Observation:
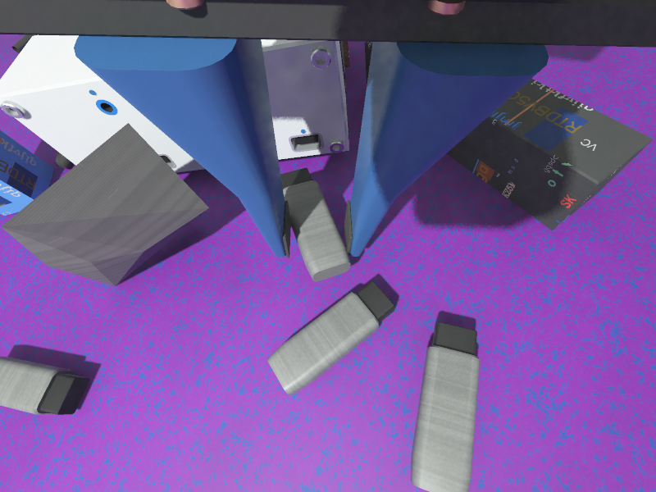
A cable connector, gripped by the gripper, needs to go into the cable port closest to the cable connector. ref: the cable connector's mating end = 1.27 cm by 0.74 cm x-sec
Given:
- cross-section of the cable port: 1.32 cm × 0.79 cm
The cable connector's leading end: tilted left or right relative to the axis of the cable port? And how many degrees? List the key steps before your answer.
Leading end at [293, 176]
30 mm back along its center line: [316, 234]
If it were straight, that would be at [290, 238]
The difference has a component of 25.6 px right
At about 2.62 px/mm, that's 25.6 / 2.62 = 9.8 mm
Its rear end leans asin(9.8 / 30) = 19° that way, so its leading end points left
Answer: left, 19°
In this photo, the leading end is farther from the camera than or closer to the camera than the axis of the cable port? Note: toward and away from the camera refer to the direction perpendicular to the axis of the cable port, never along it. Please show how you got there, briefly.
Leading end at [293, 176], cable port at [306, 142]
Gap along the axis ≈ 18.4 mm
Pushed straight in, it lands at [294, 144]
Its miss has a component of 2.6 px farther from the camera
Scale that way ≈ 1.67 px/mm
Offset = 2.6 / 1.67 = 1.6 mm
Answer: farther
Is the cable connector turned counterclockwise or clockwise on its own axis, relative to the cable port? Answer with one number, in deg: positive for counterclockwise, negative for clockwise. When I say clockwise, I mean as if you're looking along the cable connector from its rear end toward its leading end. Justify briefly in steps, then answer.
Across its leading end, its midline runs from [279, 180] to [307, 172]
Matched to the cable port, that would run from [279, 181] to [307, 170]
So it's rolled about 10° clockwise
Answer: -10
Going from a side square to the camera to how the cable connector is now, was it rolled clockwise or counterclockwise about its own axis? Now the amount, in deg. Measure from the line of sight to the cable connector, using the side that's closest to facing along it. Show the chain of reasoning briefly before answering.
Across its leading end, its midline runs from [279, 180] to [307, 172]
Square to the camera, that would run from [279, 181] to [307, 170]
So it's rolled about 10° clockwise
Answer: clockwise, 10°
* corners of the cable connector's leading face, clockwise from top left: [278, 174], [307, 166], [307, 178], [280, 185]
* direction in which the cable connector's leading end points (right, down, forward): [-0.34, -0.84, 0.42]
